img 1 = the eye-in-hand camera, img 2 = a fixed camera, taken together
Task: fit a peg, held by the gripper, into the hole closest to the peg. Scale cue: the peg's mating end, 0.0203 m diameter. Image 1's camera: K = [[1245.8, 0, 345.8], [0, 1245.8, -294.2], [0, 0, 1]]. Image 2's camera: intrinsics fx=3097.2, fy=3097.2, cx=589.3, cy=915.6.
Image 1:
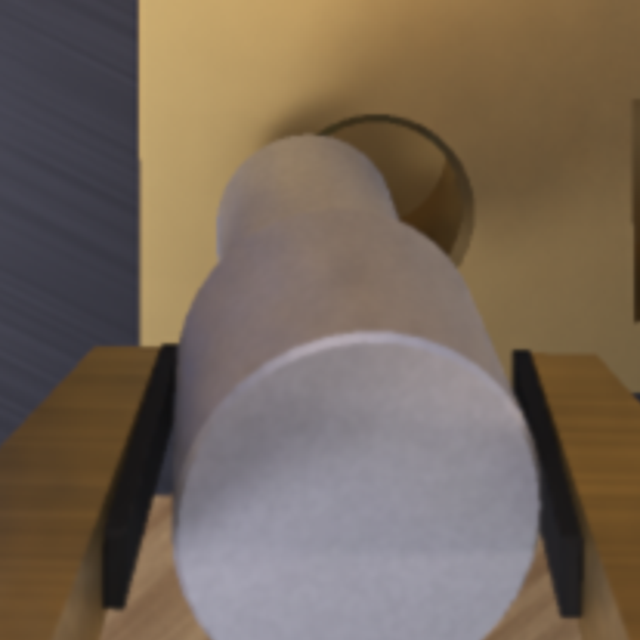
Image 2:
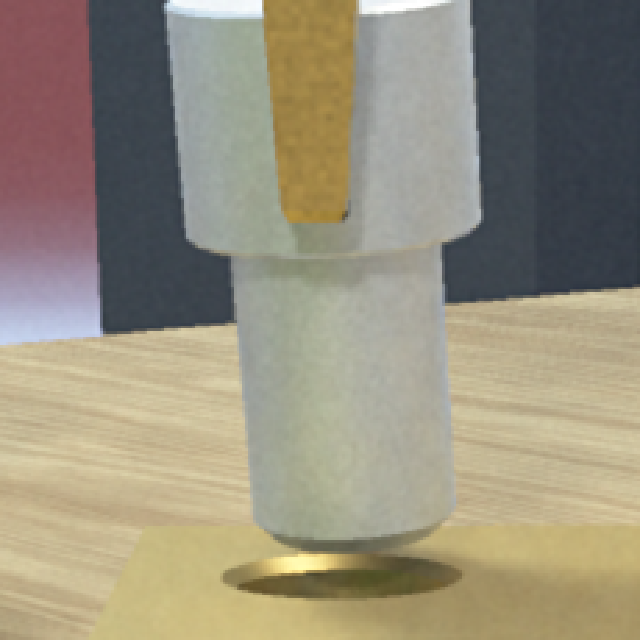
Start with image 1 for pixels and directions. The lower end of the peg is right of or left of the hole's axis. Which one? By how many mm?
8 mm left
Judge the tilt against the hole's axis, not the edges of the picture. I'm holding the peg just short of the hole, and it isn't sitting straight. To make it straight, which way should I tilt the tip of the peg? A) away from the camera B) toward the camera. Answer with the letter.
A
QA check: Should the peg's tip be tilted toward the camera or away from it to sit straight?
The tip should be tilted 3° away from the camera.
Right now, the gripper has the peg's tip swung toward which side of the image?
Left
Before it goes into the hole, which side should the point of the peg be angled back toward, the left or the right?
It should be angled back toward the right.
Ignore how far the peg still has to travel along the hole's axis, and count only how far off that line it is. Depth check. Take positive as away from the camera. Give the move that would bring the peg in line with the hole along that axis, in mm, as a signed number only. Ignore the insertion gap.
+1
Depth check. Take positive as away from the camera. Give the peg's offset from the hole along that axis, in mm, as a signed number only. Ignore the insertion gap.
-1
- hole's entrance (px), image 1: [376, 213]
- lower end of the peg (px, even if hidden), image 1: [303, 214]
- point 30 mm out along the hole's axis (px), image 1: [388, 339]
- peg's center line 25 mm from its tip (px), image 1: [325, 329]
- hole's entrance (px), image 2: [341, 575]
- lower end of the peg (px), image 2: [355, 530]
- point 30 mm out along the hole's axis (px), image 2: [336, 262]
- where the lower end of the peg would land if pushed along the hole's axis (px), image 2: [356, 559]
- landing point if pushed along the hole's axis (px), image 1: [304, 204]
